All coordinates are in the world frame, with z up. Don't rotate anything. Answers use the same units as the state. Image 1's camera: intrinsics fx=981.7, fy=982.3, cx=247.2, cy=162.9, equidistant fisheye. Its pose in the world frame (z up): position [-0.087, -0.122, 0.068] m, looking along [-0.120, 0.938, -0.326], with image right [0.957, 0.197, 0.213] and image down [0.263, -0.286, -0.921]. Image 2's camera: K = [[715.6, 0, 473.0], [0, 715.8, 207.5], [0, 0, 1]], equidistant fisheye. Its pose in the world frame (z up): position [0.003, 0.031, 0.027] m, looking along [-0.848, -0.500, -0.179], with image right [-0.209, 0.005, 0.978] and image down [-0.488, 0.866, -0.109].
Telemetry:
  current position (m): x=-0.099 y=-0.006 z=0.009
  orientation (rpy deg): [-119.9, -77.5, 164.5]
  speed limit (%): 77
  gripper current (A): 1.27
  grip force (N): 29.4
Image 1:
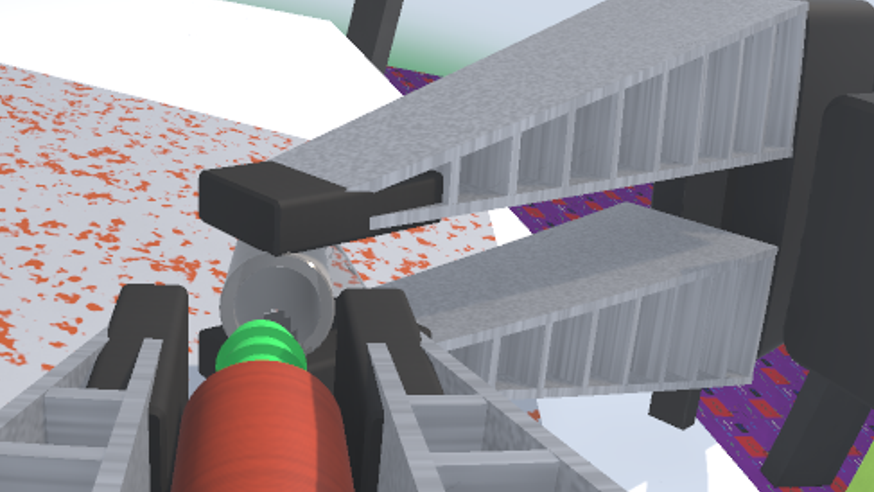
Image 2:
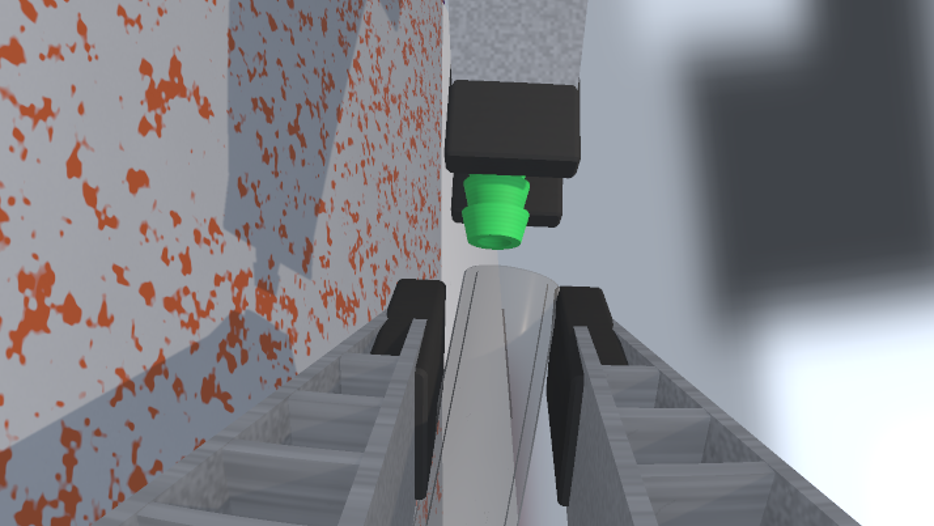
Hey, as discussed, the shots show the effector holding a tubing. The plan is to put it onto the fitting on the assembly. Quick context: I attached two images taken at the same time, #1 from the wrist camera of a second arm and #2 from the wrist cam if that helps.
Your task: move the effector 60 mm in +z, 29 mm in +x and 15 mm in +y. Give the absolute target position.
x=-0.070 y=0.009 z=0.069
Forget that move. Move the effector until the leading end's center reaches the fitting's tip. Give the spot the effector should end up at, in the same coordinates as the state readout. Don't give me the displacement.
x=-0.099 y=-0.013 z=0.006
